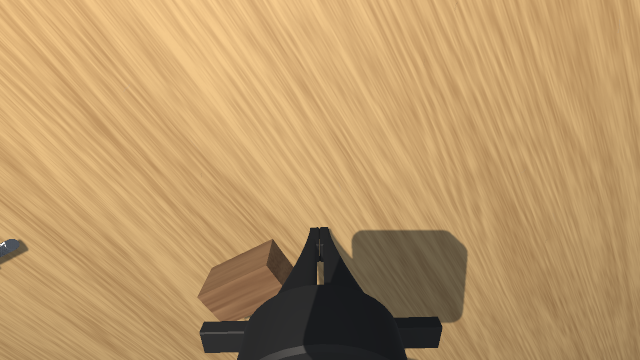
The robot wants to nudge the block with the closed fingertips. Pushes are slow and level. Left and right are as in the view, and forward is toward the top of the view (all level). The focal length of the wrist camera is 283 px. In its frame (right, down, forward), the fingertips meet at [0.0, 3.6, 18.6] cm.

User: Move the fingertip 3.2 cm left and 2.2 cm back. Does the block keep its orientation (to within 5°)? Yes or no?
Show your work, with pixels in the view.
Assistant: The push goes from [319, 235] to [272, 262].
In the view, it goes mostly left.
The center of mass is at [248, 281]. Projected to the push's height, it's at [251, 274].
The push's line passes through the center of mass.
Pushing left, through the center of mass, slides it with almost no turn.
Answer: Yes

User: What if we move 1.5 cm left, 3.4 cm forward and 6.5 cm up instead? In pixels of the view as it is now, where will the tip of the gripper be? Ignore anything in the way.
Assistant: [283, 257]
